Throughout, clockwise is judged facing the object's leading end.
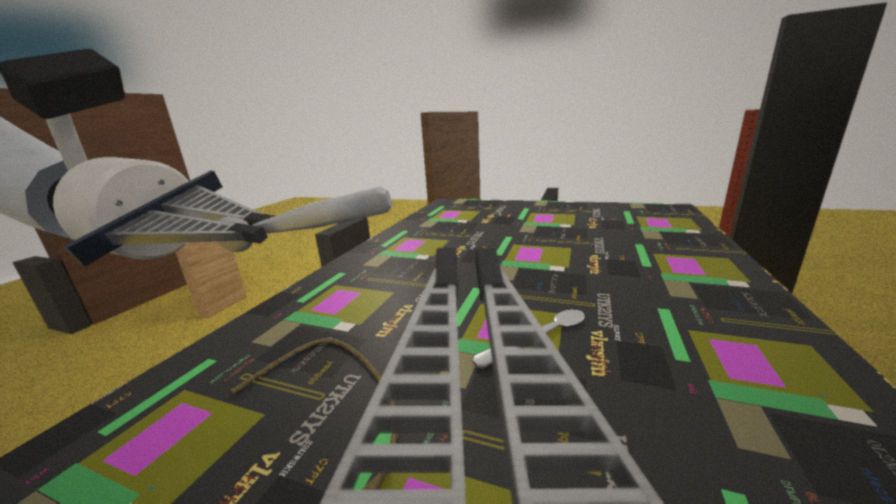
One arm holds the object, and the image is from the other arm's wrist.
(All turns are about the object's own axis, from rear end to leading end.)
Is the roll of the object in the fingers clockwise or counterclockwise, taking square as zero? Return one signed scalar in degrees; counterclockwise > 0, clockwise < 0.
-16
